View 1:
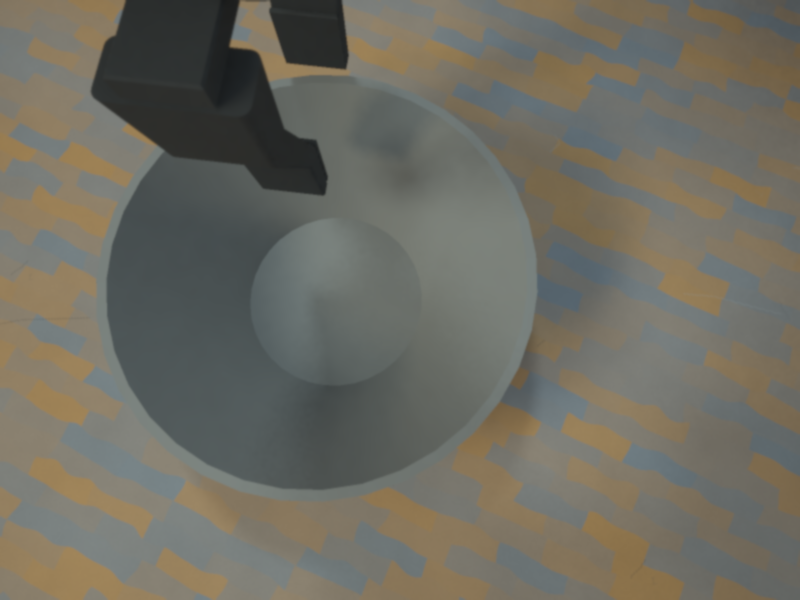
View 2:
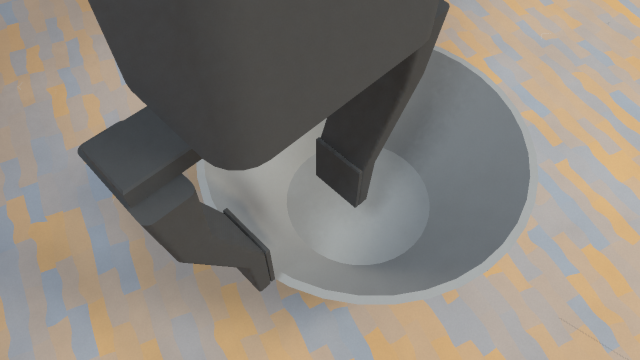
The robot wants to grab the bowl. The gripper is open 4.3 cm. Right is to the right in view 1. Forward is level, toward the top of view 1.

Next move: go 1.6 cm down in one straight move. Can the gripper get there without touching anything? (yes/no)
no
